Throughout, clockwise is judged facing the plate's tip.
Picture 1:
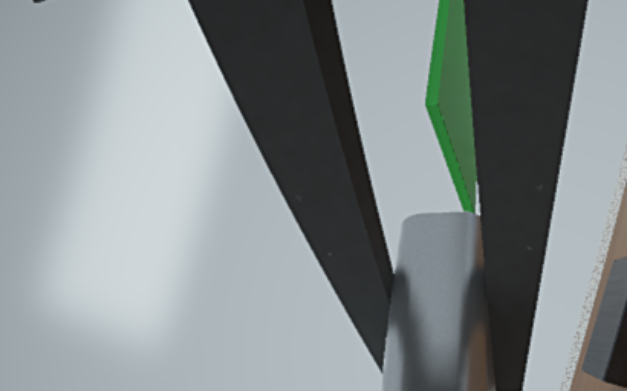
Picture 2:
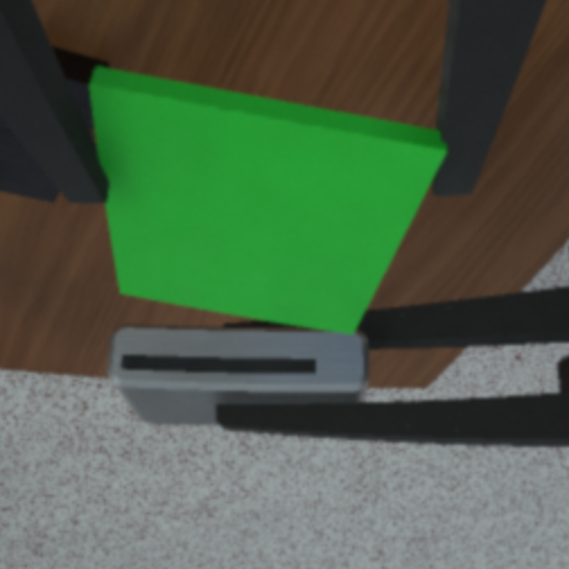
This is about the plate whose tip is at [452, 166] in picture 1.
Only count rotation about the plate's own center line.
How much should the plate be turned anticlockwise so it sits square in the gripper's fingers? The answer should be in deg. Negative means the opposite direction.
-7
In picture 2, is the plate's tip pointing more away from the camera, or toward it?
Away
